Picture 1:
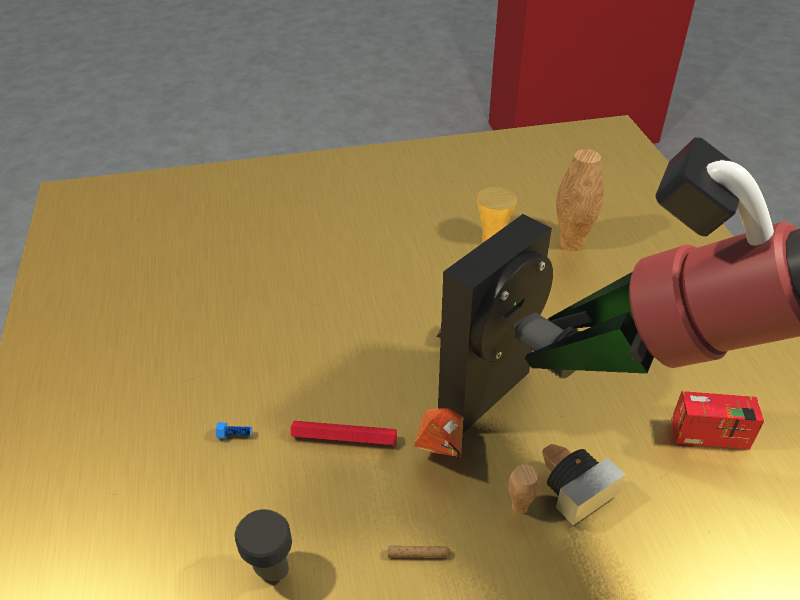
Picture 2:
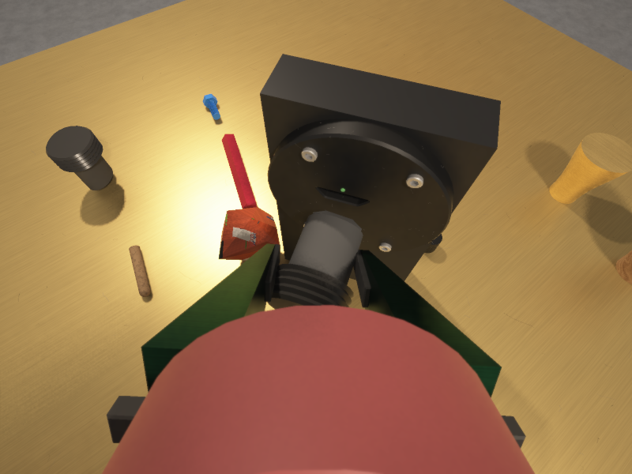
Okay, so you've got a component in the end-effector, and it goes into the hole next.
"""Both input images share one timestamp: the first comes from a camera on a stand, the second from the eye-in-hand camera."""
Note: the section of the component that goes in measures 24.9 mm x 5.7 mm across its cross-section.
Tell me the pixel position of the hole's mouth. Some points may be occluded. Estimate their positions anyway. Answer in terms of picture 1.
[514, 310]
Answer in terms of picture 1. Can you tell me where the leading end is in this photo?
[519, 321]
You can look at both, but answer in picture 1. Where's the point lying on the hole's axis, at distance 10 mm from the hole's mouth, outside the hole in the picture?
[525, 316]
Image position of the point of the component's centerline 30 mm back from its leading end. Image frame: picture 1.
[551, 342]
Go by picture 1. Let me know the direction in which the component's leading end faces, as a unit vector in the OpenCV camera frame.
[-0.70, -0.50, 0.50]
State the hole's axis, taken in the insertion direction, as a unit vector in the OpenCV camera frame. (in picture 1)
[-0.73, -0.46, 0.51]
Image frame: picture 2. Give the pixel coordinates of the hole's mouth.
[341, 197]
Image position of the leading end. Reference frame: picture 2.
[339, 216]
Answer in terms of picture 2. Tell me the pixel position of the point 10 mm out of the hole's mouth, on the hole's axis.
[336, 214]
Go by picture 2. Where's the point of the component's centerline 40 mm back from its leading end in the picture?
[311, 289]
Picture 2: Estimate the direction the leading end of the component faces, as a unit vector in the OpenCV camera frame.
[0.33, -0.85, 0.42]
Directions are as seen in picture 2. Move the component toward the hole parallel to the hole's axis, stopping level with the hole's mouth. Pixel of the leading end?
[341, 207]
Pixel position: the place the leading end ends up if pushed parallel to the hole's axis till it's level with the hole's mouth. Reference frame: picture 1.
[513, 318]
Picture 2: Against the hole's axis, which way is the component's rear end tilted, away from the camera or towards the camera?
away
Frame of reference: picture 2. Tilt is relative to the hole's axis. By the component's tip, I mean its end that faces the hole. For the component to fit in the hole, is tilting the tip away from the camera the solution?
Yes
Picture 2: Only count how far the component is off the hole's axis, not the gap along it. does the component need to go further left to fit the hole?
yes
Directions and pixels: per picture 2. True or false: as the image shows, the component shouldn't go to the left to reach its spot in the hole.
False
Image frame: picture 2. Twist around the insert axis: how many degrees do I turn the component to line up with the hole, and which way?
4°, counterclockwise
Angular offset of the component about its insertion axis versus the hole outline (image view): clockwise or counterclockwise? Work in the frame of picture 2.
clockwise
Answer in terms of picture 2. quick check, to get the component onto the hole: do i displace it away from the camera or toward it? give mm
toward the camera, 8 mm
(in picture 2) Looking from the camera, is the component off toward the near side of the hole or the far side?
Far side
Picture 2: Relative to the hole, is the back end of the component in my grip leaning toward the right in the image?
No
